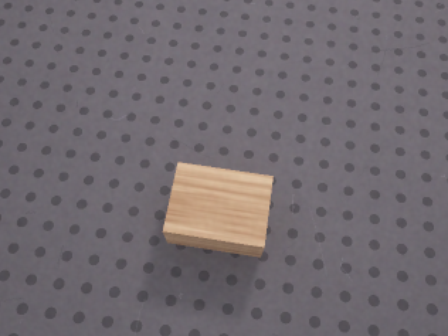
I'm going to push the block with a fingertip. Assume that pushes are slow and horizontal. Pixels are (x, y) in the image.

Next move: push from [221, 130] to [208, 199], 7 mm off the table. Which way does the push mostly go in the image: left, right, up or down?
down

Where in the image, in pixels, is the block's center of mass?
[219, 209]

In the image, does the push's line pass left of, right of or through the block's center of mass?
Left of it

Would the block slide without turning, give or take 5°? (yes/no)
no
